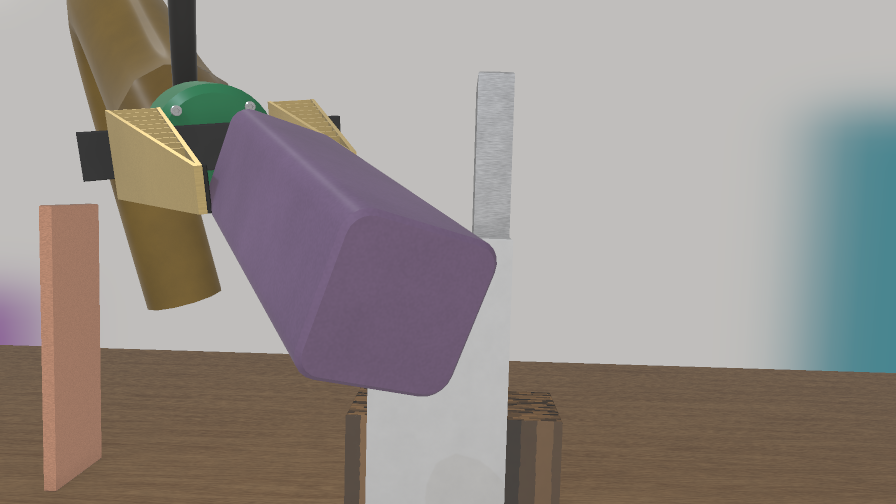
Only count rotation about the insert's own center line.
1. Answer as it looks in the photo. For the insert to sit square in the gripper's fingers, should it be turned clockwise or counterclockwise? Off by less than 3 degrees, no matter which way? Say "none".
Counterclockwise
